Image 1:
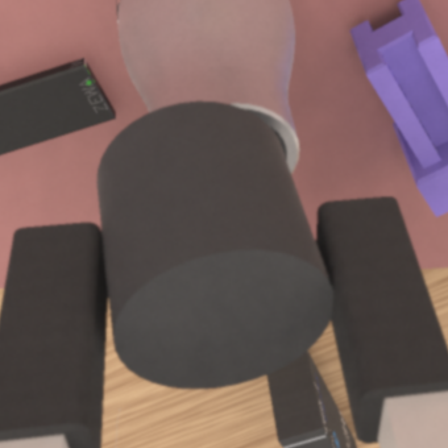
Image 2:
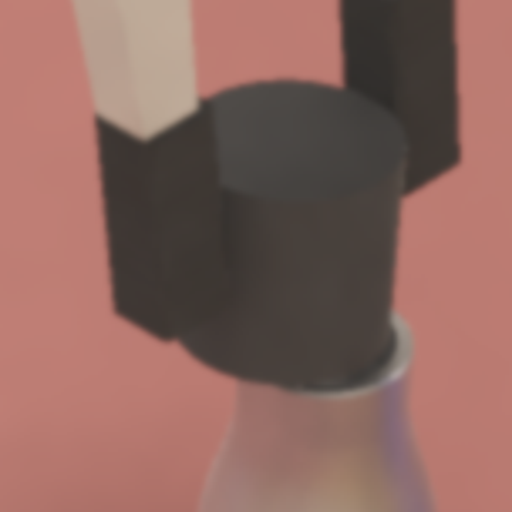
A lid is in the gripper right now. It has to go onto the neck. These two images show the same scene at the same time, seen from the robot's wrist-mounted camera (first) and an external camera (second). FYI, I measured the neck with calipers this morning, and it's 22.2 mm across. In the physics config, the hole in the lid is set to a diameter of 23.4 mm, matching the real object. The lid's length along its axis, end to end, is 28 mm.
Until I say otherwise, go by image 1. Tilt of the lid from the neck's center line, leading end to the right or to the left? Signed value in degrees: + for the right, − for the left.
-4
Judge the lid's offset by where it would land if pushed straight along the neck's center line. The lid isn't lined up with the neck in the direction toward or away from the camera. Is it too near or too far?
Too near
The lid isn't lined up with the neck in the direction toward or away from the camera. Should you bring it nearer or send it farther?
Farther
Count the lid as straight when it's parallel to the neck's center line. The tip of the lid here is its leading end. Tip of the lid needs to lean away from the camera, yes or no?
No
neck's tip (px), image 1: (229, 161)
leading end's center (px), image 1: (192, 175)
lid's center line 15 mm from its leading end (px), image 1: (209, 249)
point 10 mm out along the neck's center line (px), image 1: (237, 208)
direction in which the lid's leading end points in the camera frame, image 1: [-0.24, -0.70, 0.67]
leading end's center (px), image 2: (279, 323)
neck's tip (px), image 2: (325, 339)
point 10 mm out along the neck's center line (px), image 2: (328, 278)
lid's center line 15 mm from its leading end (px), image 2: (286, 225)
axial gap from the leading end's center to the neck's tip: 4.5 mm
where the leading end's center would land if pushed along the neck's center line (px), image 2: (278, 351)
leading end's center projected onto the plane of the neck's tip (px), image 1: (189, 154)
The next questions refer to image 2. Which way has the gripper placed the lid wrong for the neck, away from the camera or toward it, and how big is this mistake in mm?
Toward the camera, 2.6 mm.
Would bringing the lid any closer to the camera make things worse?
Yes
